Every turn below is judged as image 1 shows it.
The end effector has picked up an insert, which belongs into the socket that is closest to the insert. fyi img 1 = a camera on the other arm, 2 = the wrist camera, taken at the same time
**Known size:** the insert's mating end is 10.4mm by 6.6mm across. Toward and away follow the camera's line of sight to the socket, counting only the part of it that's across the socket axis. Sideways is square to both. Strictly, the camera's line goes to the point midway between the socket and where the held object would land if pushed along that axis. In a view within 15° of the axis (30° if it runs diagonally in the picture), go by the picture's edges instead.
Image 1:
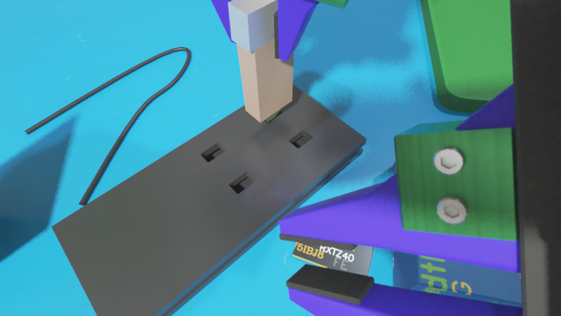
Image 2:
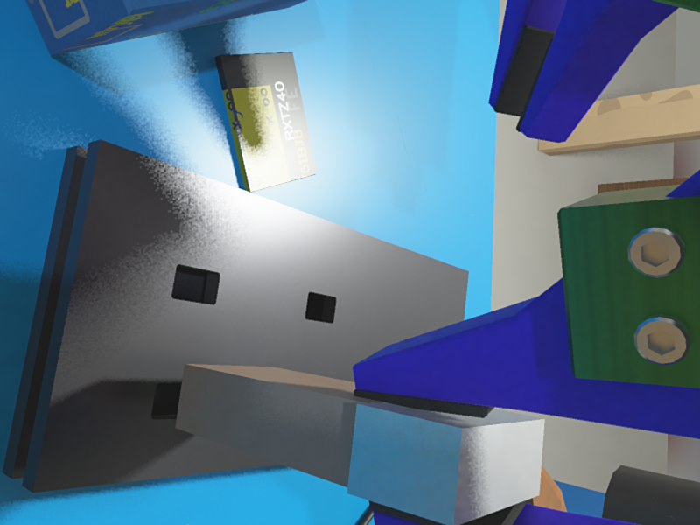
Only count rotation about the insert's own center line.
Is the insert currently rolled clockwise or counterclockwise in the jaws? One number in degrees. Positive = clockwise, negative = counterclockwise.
+20
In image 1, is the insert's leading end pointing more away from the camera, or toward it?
Away
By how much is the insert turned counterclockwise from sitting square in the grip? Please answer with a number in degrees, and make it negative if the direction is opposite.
-20
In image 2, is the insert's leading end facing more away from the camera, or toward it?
Away
